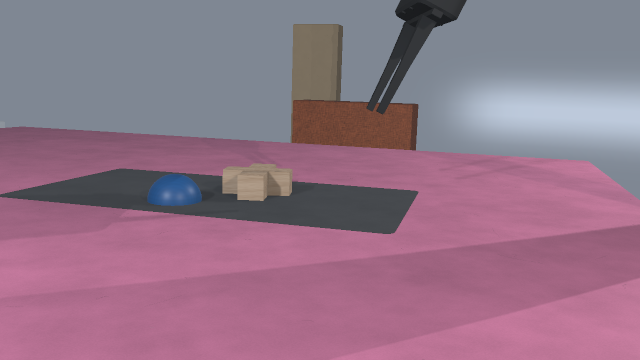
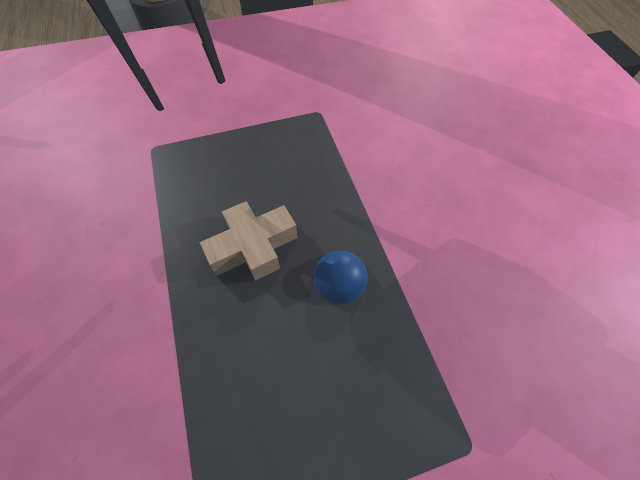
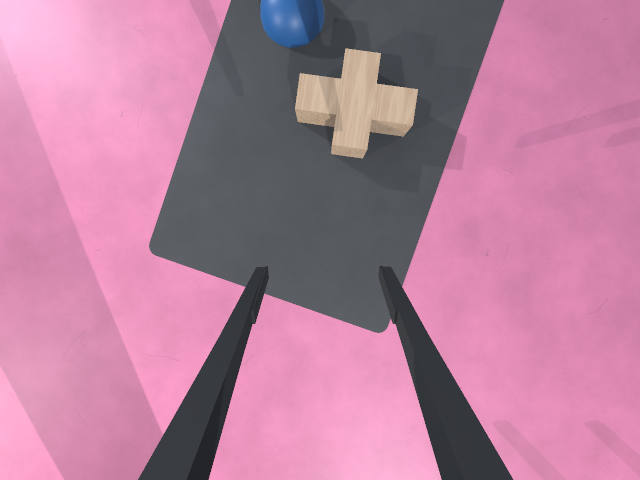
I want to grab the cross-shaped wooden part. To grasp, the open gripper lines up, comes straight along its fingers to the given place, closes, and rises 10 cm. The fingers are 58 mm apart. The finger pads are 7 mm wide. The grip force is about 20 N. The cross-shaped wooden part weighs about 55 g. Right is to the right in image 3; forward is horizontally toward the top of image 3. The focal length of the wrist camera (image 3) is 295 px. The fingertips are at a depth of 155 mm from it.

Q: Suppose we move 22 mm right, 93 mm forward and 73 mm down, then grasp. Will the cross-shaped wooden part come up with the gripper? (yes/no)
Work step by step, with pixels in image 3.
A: Open fingertips: (314, 138) and (390, 138)
Their height above the table: 19 mm
Way in: clear.
The fingers overlap it by 9 mm from their tips.
Width at the pads: 27 mm
Once gripped, the pads press on it head-on.
Weight: about 55 g
Center of mass: (354, 106)
The pads can hold that.
Answer: yes

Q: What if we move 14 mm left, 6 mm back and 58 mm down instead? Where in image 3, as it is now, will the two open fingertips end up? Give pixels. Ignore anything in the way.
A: (264, 269) and (344, 269)

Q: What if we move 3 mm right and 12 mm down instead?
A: (277, 269) and (380, 268)

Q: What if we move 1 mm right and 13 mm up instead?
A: (265, 275) and (385, 274)

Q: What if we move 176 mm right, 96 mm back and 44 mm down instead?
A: (541, 405) and (628, 405)

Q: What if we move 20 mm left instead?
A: (230, 271) and (340, 271)

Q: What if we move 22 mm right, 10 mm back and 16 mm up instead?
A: (307, 297) and (431, 297)

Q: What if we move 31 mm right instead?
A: (327, 271) and (438, 271)

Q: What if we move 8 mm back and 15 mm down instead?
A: (273, 281) and (373, 281)
